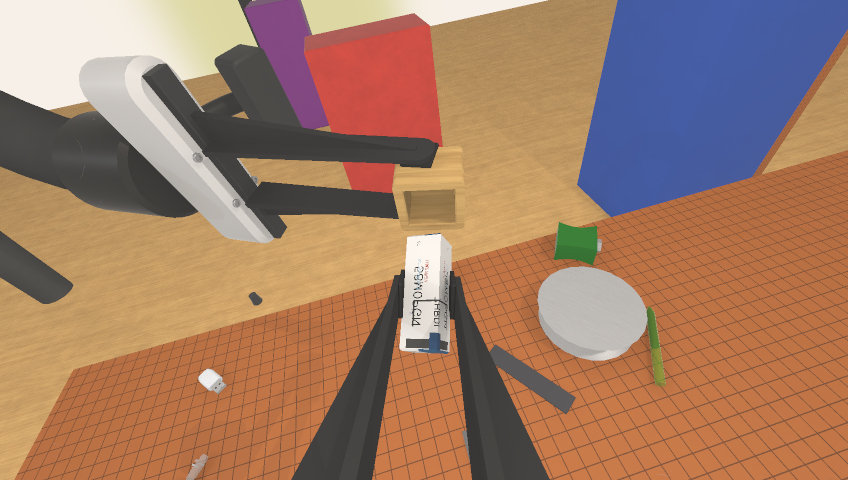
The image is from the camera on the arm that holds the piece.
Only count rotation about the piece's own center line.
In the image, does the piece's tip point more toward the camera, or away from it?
Away
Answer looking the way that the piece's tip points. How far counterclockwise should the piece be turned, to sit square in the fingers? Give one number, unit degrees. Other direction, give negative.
-21.2
